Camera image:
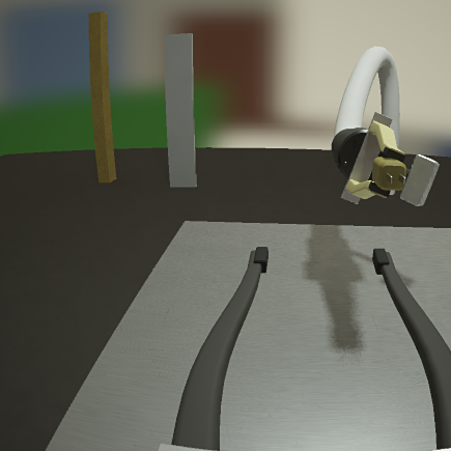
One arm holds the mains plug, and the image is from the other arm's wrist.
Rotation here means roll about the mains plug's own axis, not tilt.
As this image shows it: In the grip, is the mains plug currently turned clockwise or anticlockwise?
Anticlockwise
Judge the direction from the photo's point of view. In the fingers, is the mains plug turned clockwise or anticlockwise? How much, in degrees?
Anticlockwise, 18.9°
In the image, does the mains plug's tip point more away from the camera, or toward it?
Toward
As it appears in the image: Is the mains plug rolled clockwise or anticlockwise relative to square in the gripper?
Anticlockwise
